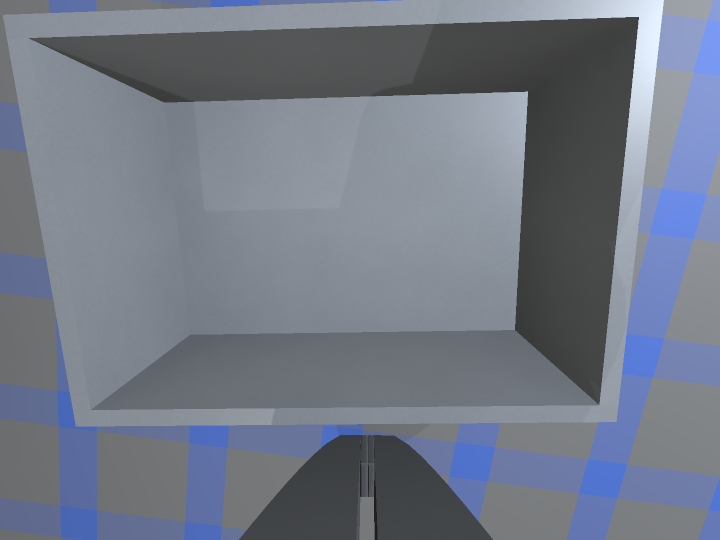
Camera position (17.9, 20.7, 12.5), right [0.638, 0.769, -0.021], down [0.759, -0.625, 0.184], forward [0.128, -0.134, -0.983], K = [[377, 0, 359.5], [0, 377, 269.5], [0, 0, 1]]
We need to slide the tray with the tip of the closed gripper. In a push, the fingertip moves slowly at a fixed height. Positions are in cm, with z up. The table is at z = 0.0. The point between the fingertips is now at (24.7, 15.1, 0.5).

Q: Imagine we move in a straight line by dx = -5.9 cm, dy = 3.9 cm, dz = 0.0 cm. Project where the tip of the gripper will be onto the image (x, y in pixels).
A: (345, 253)

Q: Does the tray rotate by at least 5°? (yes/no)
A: no

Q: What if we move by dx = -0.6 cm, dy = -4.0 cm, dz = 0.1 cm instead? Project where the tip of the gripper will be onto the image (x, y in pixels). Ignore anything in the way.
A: (271, 501)

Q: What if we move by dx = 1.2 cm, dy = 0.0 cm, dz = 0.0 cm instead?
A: (388, 473)

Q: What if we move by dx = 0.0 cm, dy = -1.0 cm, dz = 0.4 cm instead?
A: (346, 473)

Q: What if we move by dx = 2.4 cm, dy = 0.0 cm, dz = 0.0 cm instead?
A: (408, 495)
